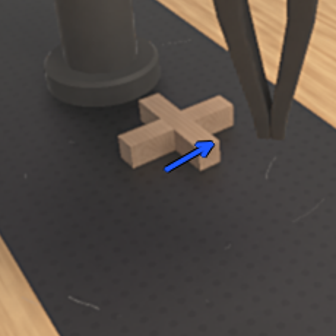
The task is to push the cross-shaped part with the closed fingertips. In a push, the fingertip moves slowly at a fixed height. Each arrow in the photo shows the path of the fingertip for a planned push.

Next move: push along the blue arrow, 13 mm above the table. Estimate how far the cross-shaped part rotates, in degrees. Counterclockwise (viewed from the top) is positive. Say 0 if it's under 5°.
23
